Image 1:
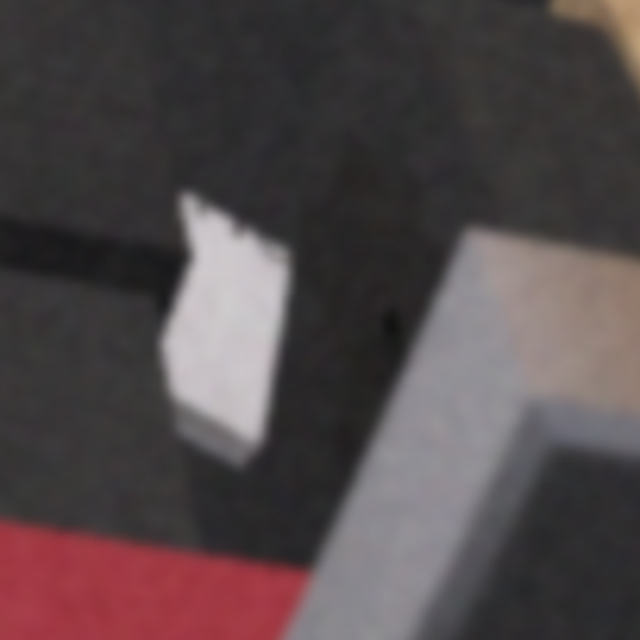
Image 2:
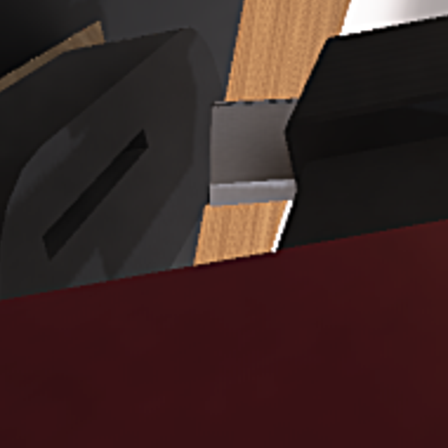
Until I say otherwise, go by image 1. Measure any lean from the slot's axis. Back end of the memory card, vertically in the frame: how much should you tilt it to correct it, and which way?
19°, down
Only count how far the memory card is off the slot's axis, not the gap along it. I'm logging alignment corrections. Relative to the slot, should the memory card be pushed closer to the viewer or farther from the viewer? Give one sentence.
It should be pushed closer to the viewer.
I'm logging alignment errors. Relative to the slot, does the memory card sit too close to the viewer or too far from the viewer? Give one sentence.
It sits too far from the viewer.
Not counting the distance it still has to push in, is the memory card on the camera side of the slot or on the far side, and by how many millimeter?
On the far side, 4.1 mm.
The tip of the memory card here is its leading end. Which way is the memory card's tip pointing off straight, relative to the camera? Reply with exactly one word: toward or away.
toward
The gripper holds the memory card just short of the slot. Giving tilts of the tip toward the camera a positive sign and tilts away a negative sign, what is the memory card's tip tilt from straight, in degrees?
+5°
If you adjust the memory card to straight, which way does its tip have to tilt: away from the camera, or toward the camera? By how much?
Away from the camera, 5 degrees
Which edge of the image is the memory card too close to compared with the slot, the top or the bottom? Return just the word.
top
